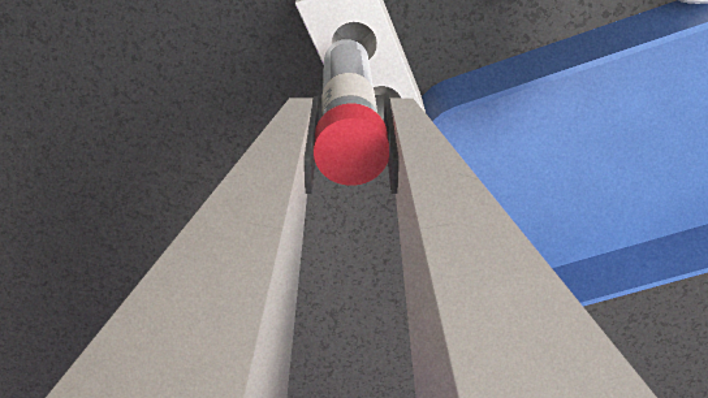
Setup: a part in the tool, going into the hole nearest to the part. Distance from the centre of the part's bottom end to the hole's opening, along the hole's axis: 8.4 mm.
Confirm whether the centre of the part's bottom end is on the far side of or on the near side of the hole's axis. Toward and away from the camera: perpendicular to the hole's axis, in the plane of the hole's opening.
far side
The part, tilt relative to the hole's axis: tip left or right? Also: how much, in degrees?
2° left
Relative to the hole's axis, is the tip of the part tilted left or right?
left
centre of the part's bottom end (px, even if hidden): [346, 59]
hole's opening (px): [354, 43]
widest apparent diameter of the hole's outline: 46 px
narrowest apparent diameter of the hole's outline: 43 px
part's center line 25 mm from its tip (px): [347, 87]
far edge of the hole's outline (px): [354, 65]
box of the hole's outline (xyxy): [331, 21, 377, 65]
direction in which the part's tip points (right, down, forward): [-0.03, -0.42, 0.91]
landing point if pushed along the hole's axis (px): [346, 51]
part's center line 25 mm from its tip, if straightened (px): [345, 87]
